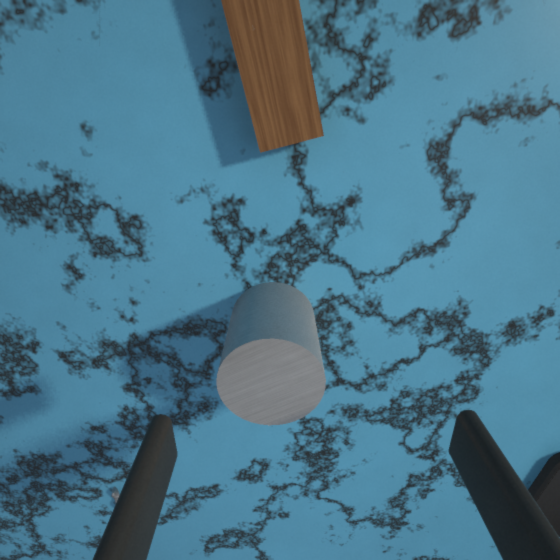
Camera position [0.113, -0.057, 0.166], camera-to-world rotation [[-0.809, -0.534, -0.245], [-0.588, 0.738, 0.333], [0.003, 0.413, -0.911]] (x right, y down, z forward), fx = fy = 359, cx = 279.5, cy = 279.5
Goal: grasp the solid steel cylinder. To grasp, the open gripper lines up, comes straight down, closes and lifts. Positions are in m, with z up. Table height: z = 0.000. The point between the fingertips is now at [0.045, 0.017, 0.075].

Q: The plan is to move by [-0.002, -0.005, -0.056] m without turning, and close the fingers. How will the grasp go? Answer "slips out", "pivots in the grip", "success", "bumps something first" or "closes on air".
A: success

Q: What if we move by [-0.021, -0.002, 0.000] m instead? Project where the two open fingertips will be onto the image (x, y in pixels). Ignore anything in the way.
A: [229, 456] and [494, 453]

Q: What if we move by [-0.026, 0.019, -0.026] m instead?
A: [221, 437] and [434, 435]

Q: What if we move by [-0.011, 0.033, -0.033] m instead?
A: [180, 430] and [383, 427]

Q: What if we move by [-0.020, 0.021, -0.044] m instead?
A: [213, 405] and [406, 402]

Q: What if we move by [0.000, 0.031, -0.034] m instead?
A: [162, 414] and [368, 411]

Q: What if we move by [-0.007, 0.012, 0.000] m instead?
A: [175, 462] and [437, 459]

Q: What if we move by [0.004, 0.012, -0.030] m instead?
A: [172, 391] and [393, 388]

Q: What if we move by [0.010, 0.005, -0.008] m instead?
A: [150, 413] and [412, 409]
